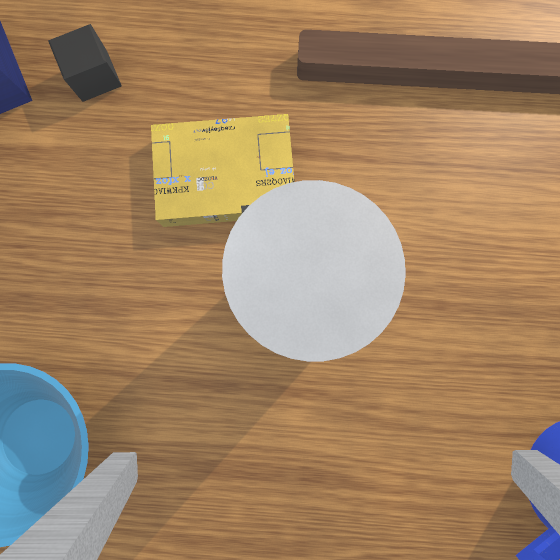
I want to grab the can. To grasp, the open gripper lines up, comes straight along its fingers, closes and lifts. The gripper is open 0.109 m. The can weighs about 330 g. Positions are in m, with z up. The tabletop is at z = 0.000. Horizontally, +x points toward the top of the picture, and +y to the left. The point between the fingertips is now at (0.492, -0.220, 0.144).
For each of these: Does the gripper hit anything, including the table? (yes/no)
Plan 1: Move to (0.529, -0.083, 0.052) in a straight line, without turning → no
